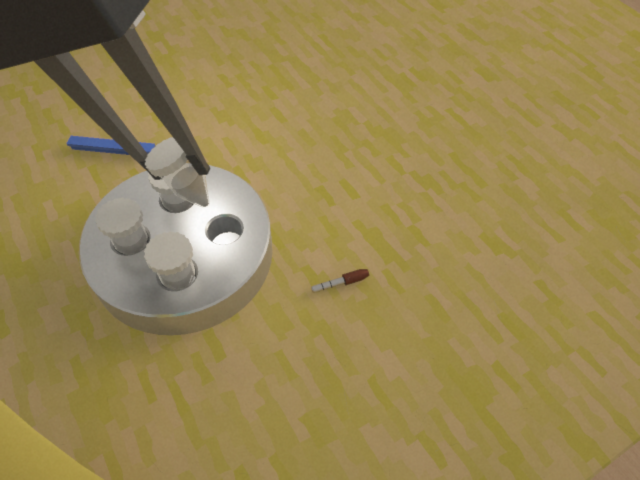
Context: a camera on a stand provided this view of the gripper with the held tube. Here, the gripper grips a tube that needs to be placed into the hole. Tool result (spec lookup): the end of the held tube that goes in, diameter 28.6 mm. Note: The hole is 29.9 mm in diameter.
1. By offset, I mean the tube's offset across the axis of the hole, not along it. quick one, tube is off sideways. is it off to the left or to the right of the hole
to the left
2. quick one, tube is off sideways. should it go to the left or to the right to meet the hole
to the right
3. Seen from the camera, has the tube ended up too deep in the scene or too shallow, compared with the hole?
Too deep
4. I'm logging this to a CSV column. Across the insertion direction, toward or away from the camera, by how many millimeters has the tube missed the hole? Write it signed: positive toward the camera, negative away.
-10
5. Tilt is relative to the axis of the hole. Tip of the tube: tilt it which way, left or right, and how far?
19° to the left
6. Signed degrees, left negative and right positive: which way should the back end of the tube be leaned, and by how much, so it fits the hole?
+19°
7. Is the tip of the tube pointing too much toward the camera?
Yes
